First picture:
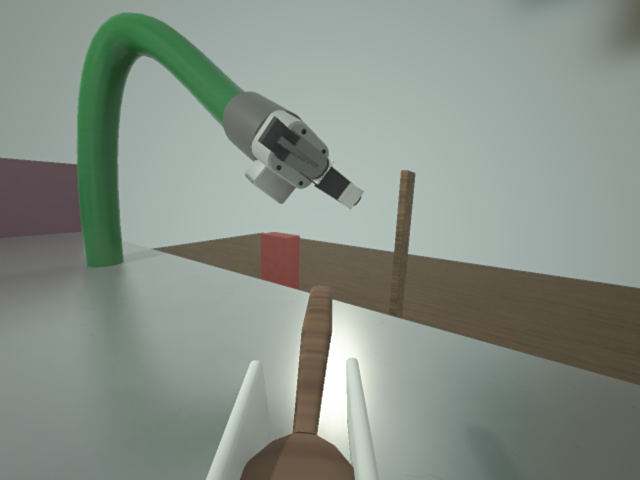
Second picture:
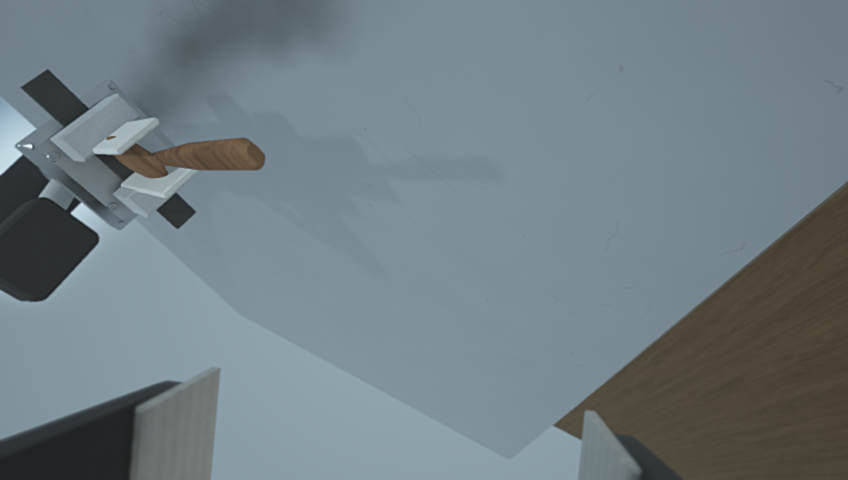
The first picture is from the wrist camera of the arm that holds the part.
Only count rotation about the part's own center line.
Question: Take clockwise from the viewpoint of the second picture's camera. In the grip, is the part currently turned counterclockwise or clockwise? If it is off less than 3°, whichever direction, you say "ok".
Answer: counterclockwise
